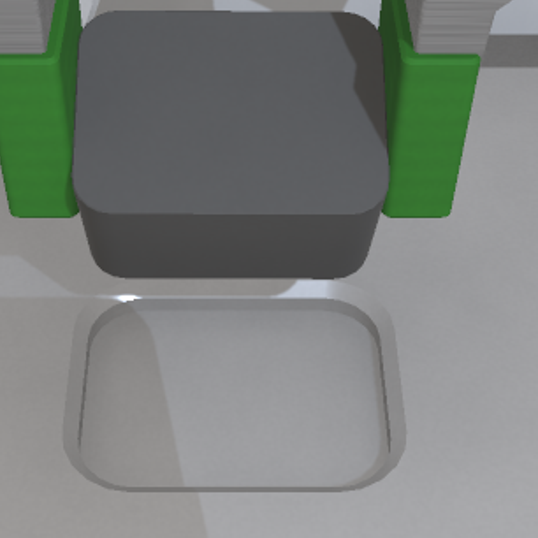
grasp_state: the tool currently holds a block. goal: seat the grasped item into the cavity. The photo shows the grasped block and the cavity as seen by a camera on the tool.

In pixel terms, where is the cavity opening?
[234, 378]
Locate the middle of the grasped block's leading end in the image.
[229, 185]
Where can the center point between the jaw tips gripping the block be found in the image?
[230, 163]
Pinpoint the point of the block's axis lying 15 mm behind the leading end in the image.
[230, 130]
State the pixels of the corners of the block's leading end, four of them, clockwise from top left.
[96, 96], [362, 97], [369, 279], [88, 278]
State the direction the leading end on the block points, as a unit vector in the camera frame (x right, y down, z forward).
[-0.01, 0.31, 0.95]
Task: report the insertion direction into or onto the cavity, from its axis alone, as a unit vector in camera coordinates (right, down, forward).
[0.00, 0.62, 0.79]
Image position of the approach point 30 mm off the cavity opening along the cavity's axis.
[234, 233]
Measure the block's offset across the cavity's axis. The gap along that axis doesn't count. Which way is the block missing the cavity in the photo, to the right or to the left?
It's missing it to the left.
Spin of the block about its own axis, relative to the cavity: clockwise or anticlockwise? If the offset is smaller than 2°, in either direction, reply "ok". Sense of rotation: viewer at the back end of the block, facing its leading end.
ok
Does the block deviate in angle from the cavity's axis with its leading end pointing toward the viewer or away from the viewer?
away
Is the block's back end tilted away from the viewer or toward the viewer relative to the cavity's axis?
toward
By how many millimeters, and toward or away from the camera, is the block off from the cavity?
15 mm away from the camera.
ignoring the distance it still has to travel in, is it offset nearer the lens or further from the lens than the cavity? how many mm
further from the lens, 15 mm
